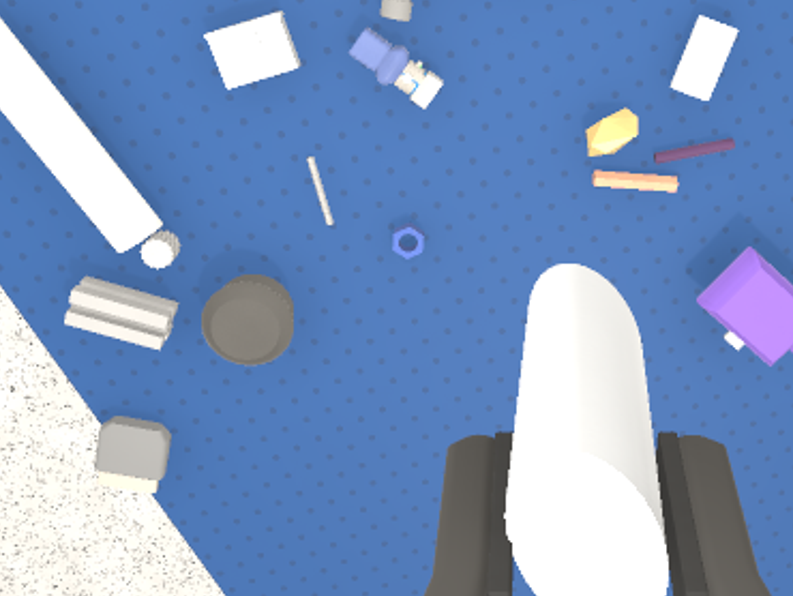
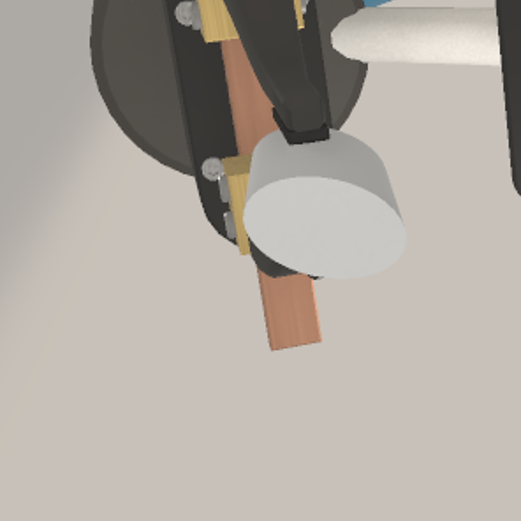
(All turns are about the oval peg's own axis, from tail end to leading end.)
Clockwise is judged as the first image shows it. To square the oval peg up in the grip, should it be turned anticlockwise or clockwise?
clockwise

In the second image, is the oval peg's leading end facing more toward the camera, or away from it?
toward

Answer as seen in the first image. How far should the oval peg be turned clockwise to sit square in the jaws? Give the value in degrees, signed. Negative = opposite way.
+20

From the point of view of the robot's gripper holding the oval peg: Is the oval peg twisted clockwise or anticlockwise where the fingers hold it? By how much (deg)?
20° anticlockwise
